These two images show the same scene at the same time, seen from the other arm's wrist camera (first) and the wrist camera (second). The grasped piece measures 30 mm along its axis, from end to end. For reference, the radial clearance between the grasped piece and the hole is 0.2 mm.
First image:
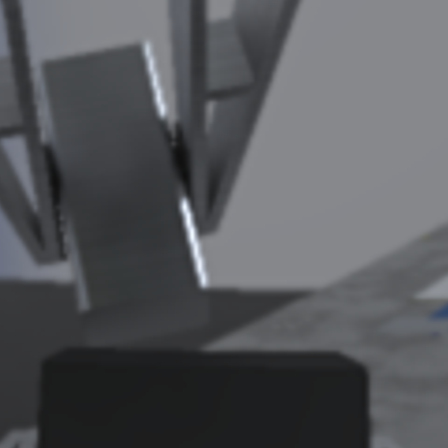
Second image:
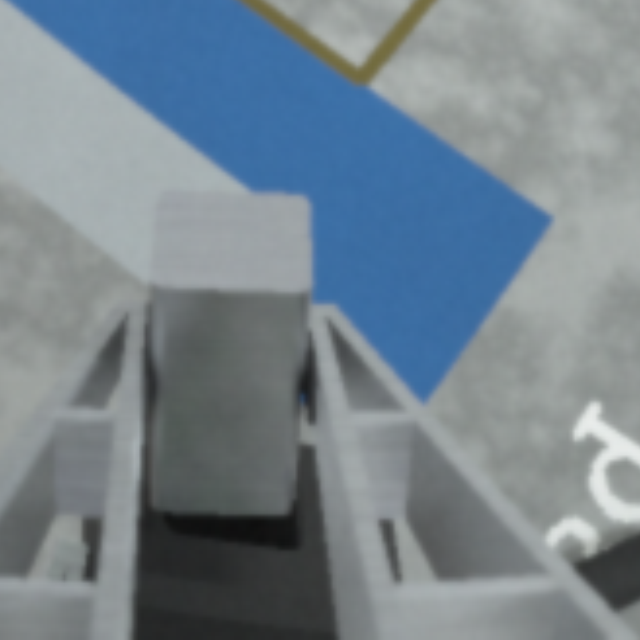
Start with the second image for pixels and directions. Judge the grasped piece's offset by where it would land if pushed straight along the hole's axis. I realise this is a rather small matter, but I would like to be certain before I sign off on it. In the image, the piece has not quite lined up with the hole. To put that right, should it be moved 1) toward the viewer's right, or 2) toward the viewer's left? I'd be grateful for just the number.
1
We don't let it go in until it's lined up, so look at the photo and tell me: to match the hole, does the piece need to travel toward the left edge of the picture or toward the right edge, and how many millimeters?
Toward the right edge, 1.9 mm
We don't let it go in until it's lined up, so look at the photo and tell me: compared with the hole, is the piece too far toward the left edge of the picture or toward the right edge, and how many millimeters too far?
Toward the left edge, 1.9 mm
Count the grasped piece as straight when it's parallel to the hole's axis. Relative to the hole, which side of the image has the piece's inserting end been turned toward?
Right
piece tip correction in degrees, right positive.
-12.5
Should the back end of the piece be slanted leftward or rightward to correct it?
It should be slanted rightward.
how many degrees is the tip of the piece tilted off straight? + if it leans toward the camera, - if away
-5.4°
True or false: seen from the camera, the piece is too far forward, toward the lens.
True
